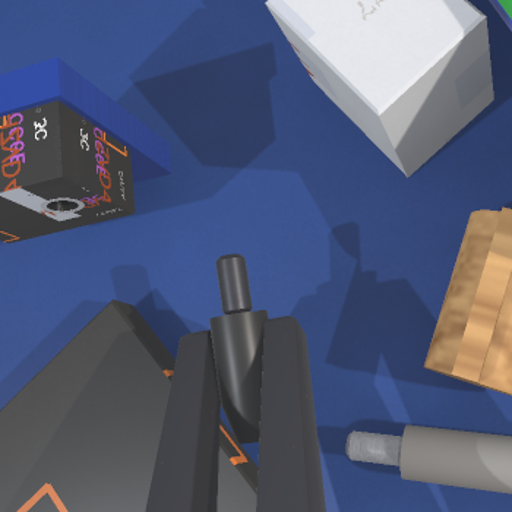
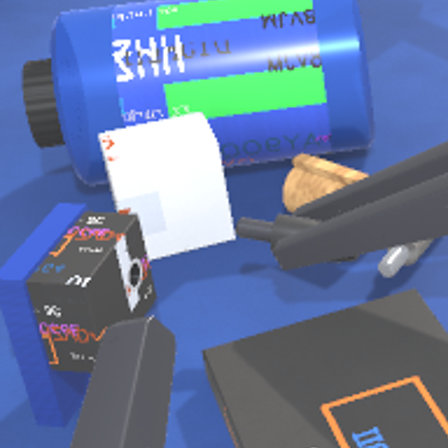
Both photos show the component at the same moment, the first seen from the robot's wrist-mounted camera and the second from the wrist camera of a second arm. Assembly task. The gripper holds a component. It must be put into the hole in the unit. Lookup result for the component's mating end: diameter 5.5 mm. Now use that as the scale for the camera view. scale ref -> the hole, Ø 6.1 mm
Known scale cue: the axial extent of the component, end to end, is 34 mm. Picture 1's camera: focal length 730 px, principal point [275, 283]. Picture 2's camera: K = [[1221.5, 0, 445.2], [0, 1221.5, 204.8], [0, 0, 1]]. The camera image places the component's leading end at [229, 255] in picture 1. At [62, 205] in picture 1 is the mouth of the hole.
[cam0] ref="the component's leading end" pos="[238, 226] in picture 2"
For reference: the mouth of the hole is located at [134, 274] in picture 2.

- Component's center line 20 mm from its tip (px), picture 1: [245, 363]
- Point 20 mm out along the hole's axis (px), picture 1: [68, 305]
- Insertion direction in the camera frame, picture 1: [-0.12, -0.97, 0.22]
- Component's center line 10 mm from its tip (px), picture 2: [273, 232]
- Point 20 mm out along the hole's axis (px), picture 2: [210, 278]
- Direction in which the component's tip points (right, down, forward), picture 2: [-0.98, -0.16, 0.14]
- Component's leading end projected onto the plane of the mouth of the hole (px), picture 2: [184, 224]
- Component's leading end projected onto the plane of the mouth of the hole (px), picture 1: [221, 177]
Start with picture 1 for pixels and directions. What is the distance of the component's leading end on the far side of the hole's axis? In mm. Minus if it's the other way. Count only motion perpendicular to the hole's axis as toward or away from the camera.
-10.2
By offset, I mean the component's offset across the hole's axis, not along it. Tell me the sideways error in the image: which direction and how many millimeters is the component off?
Right, 30.3 mm
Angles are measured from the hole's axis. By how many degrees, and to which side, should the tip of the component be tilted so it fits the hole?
3° to the right
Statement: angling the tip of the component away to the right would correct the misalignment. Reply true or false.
true
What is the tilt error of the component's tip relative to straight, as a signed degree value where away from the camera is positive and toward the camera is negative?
-7°
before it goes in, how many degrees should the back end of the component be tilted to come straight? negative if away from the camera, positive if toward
+7°
